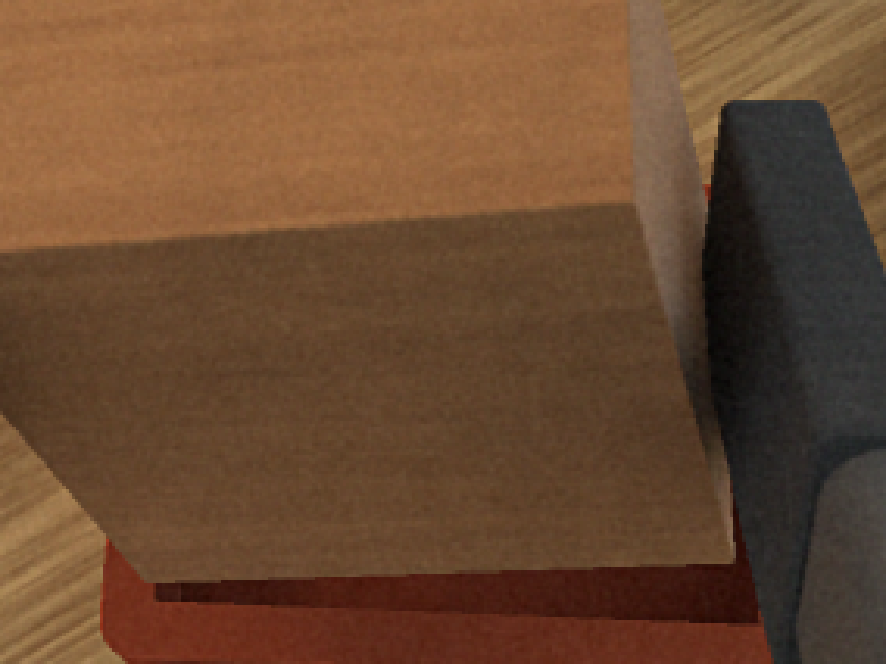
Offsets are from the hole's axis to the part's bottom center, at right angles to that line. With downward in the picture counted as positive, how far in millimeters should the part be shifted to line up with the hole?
-1 mm
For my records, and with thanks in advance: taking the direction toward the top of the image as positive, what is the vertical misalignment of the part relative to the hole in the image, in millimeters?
-1 mm
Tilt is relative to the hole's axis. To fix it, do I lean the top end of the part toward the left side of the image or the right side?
Right side
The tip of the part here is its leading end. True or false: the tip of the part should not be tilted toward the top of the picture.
False
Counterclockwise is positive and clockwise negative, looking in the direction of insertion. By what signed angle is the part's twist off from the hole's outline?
+2°
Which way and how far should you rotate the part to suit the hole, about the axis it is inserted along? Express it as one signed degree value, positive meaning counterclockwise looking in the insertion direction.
-2°
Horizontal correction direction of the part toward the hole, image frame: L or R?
R
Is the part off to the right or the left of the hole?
It's off to the left.
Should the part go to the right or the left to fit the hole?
It should go to the right.
